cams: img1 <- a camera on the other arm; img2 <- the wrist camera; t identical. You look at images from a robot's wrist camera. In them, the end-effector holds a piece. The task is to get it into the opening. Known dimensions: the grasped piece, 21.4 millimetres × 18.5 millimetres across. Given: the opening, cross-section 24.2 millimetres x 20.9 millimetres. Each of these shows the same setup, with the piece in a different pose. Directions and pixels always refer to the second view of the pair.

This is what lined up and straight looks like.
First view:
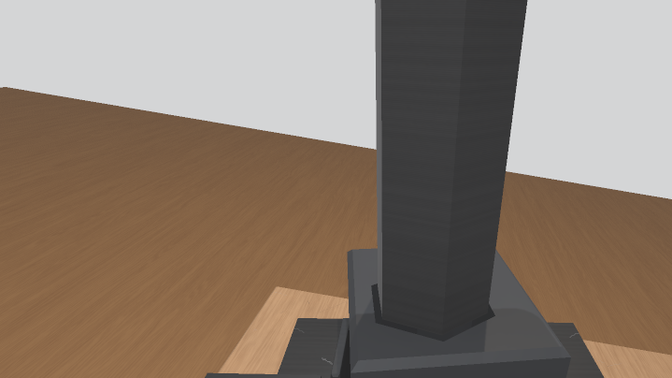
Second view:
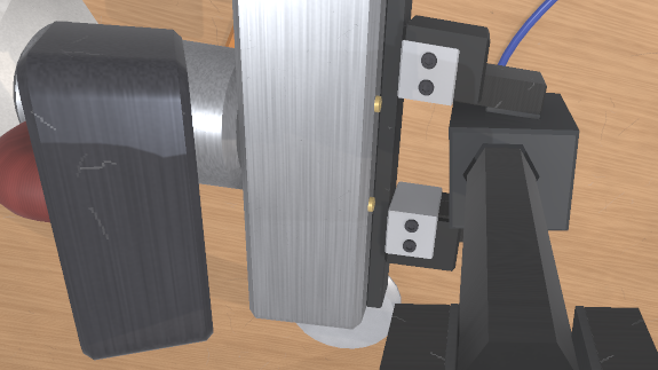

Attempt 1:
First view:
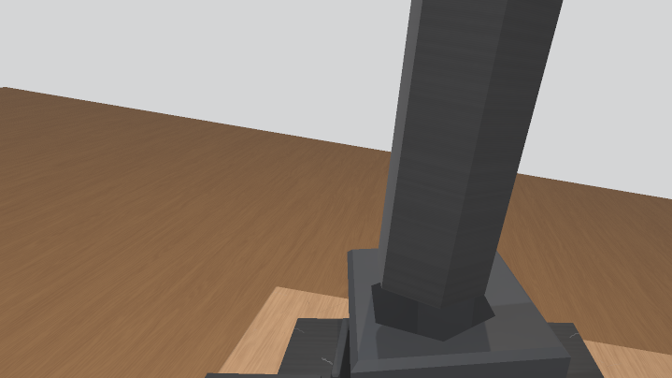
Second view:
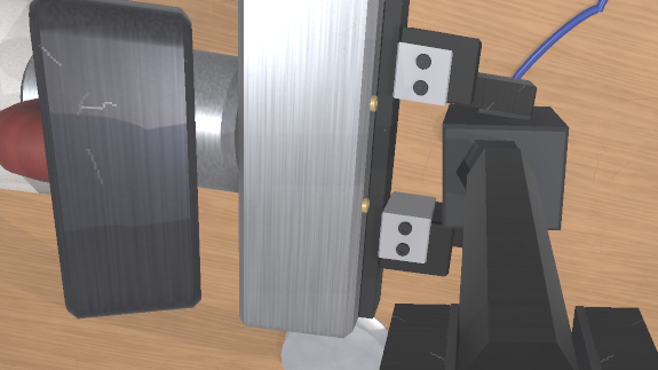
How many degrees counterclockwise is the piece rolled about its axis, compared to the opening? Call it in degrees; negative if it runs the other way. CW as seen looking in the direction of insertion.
0
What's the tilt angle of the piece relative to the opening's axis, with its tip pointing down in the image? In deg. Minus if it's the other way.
-7
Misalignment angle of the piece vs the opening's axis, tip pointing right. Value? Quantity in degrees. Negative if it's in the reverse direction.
0
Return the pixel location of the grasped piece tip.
[501, 176]
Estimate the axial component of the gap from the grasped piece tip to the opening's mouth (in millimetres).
3.8 mm

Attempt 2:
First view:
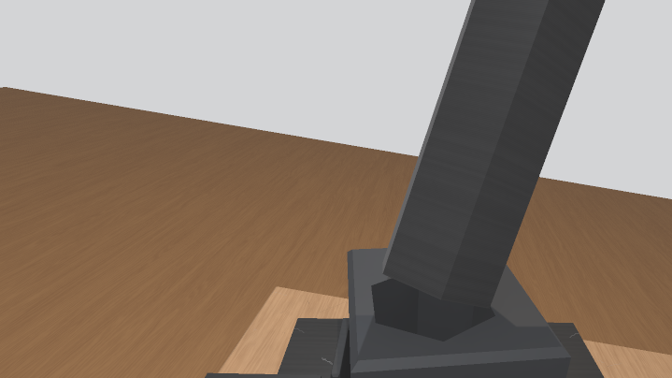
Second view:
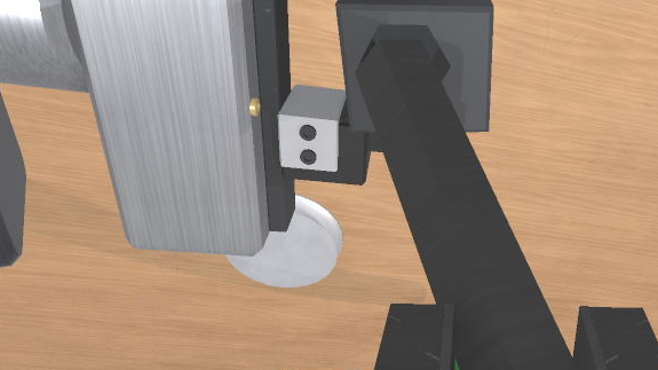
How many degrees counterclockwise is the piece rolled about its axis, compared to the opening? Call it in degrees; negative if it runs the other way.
-8
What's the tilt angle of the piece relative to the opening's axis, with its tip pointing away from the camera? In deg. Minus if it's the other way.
-18
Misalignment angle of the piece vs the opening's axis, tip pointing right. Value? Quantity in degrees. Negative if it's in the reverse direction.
-19
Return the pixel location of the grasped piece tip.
[396, 71]
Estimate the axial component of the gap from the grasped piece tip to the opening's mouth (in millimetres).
4.6 mm

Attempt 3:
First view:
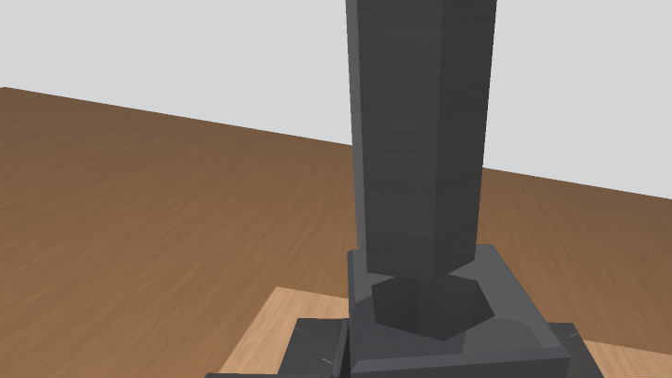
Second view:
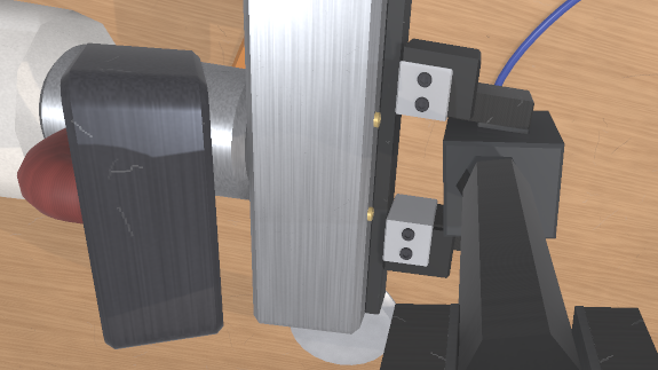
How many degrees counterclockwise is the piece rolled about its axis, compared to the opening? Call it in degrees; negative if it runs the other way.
7
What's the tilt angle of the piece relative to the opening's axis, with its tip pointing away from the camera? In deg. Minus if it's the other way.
1
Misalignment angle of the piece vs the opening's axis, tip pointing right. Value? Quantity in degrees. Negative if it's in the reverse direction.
-1
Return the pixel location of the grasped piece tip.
[496, 188]
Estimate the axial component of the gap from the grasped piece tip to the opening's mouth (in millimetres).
9.4 mm

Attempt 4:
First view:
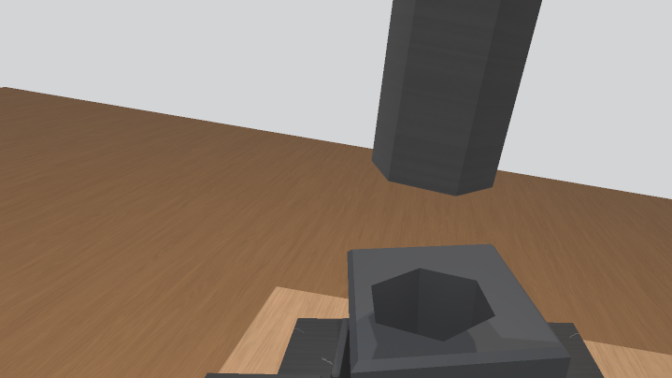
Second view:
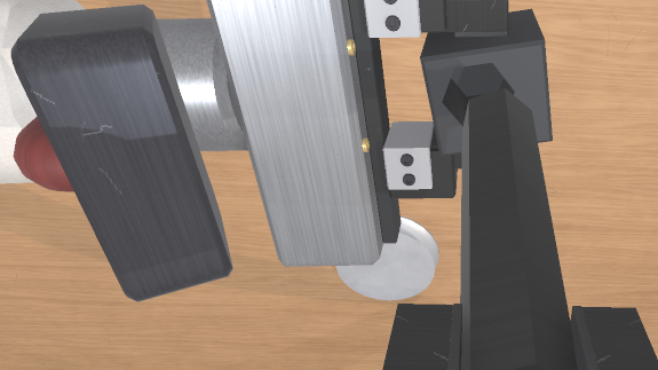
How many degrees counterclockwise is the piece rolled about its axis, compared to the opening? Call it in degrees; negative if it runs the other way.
10
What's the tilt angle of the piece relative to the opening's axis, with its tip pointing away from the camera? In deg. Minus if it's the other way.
-8
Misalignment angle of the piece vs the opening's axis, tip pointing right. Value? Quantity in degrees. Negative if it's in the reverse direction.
0
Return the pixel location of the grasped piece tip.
[496, 121]
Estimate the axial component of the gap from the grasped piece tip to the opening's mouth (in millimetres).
22.3 mm
